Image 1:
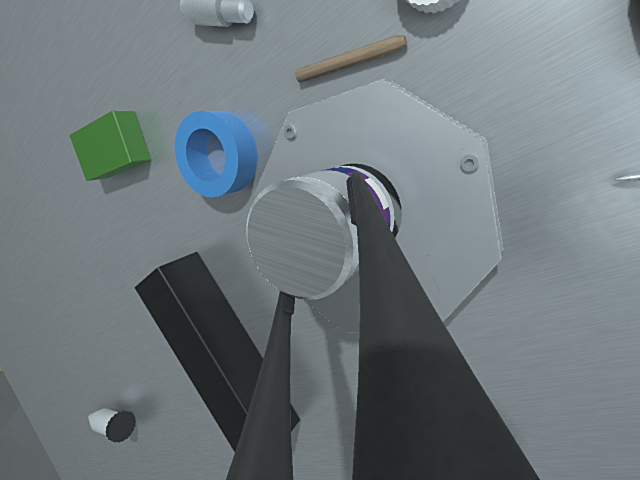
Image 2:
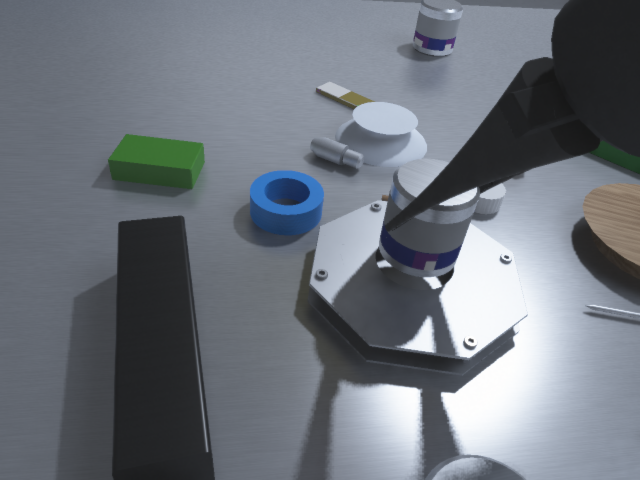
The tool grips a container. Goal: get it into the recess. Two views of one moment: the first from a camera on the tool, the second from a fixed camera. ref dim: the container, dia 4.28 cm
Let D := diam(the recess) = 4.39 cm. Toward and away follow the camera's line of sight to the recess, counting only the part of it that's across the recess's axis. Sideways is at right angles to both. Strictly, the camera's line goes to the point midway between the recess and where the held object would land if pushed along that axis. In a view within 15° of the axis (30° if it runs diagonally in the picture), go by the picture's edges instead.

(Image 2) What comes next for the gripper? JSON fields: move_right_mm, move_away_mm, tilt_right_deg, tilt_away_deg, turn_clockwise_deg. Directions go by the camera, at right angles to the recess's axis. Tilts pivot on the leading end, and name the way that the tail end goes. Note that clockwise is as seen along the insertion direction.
{"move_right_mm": 0.2, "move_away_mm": -0.3, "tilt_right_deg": 0, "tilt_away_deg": 0, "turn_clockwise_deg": 0}
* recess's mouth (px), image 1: (355, 211)
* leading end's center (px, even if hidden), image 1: (348, 214)
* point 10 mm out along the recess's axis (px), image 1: (346, 216)
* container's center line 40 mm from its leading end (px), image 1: (303, 238)
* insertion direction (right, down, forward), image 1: [0.47, -0.27, 0.84]
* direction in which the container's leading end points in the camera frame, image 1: [0.47, -0.27, 0.84]
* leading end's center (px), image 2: (417, 251)
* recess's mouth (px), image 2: (414, 260)
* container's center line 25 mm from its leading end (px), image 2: (427, 216)
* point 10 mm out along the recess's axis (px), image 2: (418, 247)
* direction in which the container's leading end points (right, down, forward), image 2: [-0.09, 0.75, 0.66]
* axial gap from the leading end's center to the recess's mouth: 6.5 mm
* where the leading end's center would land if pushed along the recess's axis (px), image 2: (414, 260)
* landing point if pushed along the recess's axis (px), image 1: (354, 211)

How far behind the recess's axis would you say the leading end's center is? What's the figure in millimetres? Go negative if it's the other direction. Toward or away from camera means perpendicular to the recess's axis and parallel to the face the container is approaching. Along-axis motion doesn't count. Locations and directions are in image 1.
0.0
